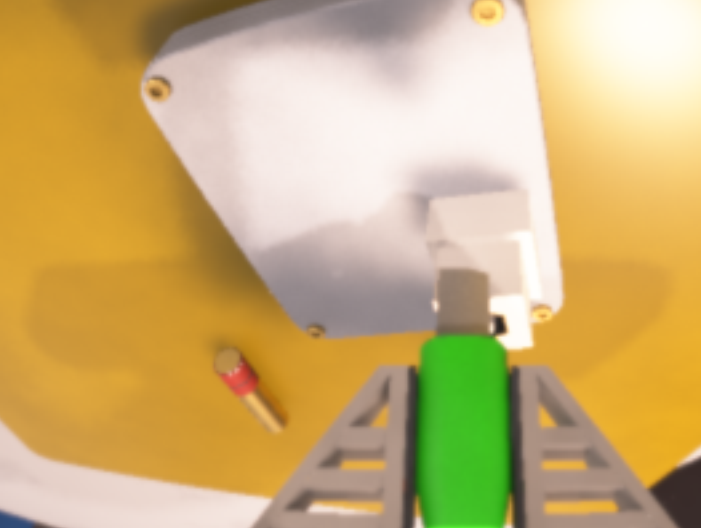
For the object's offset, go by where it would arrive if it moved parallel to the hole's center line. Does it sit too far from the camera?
No.
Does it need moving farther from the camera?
Yes.
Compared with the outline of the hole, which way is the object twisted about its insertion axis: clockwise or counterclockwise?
It's twisted clockwise.
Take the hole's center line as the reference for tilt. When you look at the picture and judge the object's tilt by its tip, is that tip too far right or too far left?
The tip is too far left.
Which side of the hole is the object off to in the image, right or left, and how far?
Left, 3.7 mm
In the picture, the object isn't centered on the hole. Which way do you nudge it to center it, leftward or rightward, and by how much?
Rightward, 3.7 mm
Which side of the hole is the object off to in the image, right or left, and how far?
Left, 3.7 mm
